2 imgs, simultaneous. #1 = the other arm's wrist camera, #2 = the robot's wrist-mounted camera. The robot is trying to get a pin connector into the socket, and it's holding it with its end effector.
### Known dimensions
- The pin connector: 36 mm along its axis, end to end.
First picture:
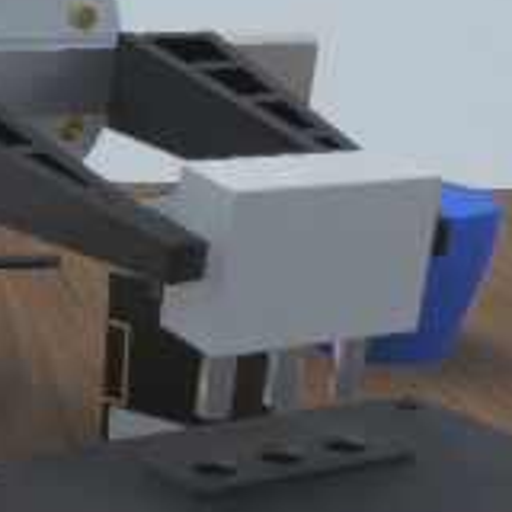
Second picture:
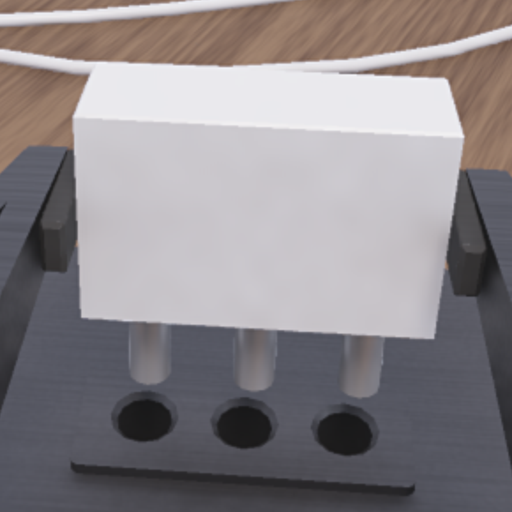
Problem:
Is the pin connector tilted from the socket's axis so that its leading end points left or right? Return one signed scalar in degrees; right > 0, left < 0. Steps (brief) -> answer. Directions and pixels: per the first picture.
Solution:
Leading end at (279, 402)
30 mm back along its center line: (309, 207)
If it were straight, that would be at (293, 201)
The difference has a component of 15.9 px right
At about 7.04 px/mm, that's 15.9 / 7.04 = 2.3 mm
Its tail end leans asin(2.3 / 30) = 4° that way, so its leading end points left
Final answer: -4

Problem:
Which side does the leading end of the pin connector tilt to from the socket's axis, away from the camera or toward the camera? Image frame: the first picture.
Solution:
Away

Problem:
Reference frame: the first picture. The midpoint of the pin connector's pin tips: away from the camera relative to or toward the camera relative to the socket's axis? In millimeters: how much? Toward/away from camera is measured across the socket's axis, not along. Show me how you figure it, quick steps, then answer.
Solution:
The first picture: leading end at (279, 402), socket at (280, 454)
The second picture: leading end at (253, 377), socket at (244, 422)
Let g be the gap along the axis, d the offset away from the first picture's camera, and s the offset to the right in the first picture
s ≈ -0.8 mm
In the first picture it looks 7.5 mm out along the axis: 0.95 g + 0.31 d = 7.5
In the second picture it looks 5.1 mm out along the axis: 0.66 g - 0.58 d + 0.47 s = 5.1
Solving: g = 8.0 mm, d = -0.3 mm
Final answer: Toward, 0.3 mm
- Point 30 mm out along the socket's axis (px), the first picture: (295, 256)
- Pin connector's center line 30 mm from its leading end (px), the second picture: (265, 147)
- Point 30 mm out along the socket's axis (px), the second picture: (254, 226)
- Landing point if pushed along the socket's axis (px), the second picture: (250, 424)
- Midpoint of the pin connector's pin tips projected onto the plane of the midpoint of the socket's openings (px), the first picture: (275, 455)
